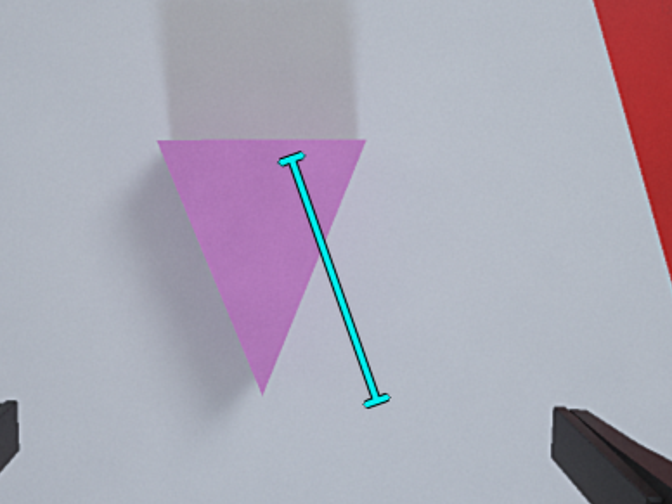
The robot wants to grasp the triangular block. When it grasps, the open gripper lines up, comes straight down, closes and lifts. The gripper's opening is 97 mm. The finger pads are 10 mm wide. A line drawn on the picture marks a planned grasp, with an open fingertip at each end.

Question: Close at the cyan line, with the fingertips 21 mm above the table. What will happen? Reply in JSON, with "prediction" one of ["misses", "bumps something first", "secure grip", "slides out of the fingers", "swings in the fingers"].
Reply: {"prediction": "bumps something first"}
